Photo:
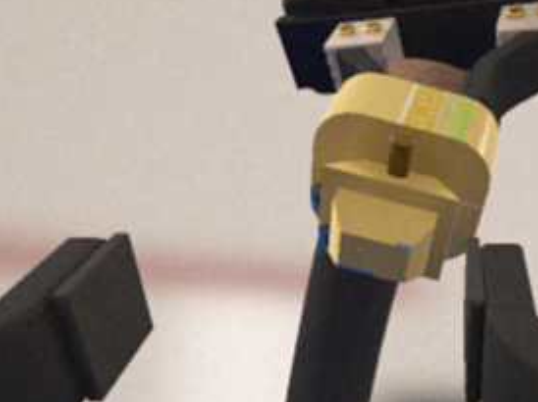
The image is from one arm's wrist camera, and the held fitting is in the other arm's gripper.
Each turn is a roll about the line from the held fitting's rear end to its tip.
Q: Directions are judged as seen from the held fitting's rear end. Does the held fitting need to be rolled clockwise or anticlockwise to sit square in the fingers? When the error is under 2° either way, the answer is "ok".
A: Clockwise

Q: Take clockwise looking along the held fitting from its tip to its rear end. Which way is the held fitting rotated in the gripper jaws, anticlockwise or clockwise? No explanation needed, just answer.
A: Clockwise

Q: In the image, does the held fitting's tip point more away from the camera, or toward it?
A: Toward

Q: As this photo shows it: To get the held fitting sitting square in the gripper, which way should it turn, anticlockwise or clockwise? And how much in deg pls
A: Anticlockwise, 21°

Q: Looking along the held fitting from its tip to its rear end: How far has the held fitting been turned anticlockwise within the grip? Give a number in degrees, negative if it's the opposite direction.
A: -21
